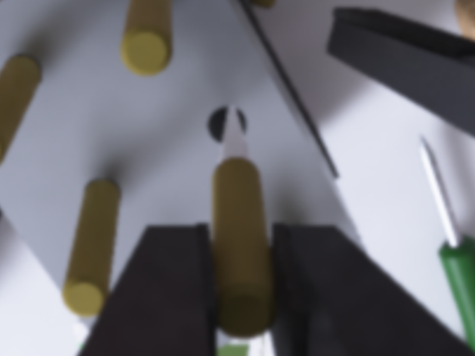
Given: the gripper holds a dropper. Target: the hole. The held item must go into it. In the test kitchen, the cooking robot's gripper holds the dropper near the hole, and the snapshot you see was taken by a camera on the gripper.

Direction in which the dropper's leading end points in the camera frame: [0.04, -0.41, 0.91]
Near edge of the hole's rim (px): (223,106)

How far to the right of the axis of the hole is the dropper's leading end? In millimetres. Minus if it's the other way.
1.6

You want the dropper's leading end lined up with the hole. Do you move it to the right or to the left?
Left
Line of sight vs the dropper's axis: 16.2 degrees

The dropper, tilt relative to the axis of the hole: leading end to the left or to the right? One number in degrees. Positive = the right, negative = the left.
2.4

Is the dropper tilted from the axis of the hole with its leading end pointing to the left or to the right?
Right

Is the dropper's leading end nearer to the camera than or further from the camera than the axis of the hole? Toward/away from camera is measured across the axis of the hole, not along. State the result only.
Nearer

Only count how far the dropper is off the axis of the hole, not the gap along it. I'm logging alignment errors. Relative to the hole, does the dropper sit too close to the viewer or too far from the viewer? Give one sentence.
It sits too close to the viewer.
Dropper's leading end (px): (232,108)
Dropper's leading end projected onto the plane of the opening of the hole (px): (231,106)
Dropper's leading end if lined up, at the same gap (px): (227,127)
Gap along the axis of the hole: 1.2 mm
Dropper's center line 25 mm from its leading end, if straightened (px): (240,149)
